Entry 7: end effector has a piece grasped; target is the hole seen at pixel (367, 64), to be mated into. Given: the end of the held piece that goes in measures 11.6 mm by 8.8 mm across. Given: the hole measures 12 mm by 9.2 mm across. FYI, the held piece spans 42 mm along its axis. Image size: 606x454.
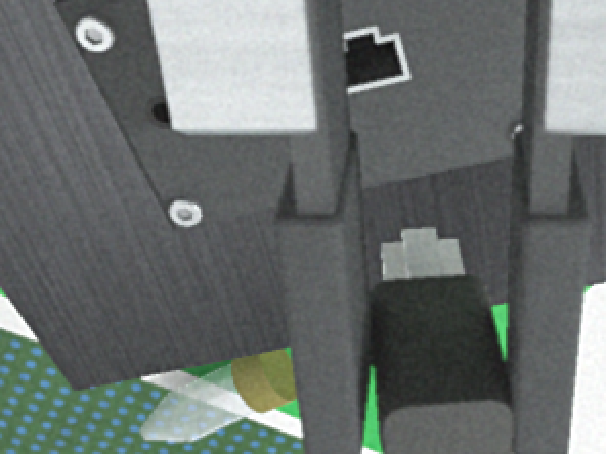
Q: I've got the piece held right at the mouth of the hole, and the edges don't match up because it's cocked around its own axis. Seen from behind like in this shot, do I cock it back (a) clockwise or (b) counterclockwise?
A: b
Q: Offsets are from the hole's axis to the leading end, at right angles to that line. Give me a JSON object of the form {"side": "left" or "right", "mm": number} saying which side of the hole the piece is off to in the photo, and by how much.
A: {"side": "right", "mm": 8.4}
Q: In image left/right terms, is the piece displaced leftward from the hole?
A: No
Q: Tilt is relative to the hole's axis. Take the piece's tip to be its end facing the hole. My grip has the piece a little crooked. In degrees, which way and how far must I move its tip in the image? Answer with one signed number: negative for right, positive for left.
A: -3°
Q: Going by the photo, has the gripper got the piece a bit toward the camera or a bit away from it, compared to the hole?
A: A bit away from the camera, 9.5 mm.
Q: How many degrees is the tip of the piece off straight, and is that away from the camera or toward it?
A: 5°, away from the camera
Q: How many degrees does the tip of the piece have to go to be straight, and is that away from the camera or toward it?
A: 5°, toward the camera
